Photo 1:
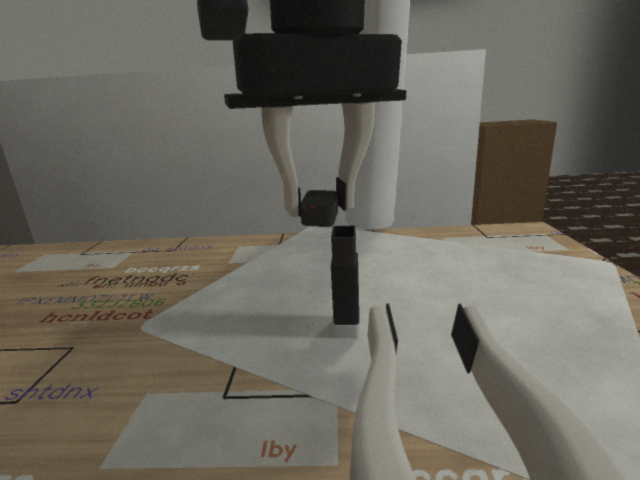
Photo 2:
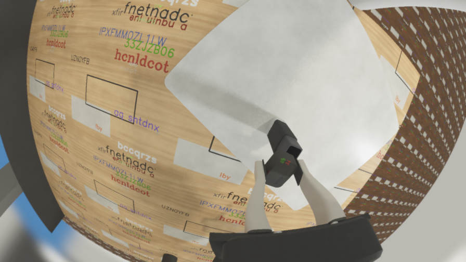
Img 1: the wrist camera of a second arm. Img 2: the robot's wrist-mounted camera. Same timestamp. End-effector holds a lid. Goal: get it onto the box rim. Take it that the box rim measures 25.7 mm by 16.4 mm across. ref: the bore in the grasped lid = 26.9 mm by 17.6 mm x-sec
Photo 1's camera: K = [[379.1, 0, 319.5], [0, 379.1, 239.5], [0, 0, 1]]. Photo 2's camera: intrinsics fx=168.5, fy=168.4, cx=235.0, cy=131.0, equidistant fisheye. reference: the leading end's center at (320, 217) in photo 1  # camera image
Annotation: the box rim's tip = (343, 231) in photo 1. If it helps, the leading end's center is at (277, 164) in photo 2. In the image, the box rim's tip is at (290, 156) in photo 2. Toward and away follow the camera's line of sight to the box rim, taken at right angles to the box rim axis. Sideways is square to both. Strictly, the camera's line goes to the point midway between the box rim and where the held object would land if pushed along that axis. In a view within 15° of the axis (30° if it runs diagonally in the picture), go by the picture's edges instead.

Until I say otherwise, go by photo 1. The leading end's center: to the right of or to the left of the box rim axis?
left

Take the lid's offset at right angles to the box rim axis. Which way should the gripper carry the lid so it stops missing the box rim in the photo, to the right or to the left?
It should carry it to the right.

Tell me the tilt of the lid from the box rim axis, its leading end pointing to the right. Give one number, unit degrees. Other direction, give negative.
-2.8

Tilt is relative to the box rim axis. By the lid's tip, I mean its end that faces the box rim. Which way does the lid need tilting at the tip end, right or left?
Right

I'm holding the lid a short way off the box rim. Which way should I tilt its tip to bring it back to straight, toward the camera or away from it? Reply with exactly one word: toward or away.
toward

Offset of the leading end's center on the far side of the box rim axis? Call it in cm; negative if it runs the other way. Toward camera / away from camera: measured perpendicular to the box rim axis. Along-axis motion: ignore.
-0.57

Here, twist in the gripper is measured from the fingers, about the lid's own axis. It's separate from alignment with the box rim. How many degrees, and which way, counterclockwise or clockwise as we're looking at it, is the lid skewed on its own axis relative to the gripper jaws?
27.7 degrees clockwise

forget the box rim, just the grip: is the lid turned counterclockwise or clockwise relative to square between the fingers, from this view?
clockwise
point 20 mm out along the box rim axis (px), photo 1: (342, 203)
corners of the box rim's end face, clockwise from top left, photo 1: (332, 225), (355, 225), (355, 237), (330, 238)
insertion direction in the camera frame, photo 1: [0.06, 0.94, 0.35]
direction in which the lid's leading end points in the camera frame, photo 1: [0.01, 0.90, 0.44]
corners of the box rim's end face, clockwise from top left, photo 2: (290, 143), (303, 149), (290, 168), (277, 164)
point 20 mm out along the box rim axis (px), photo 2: (296, 168)
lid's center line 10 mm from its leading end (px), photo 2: (279, 171)
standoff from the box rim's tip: 1.25 cm
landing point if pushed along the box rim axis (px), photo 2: (274, 157)
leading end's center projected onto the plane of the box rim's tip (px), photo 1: (321, 235)

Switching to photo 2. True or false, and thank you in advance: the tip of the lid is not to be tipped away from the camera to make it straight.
False

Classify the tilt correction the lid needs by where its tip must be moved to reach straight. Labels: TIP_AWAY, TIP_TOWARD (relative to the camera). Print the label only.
TIP_AWAY
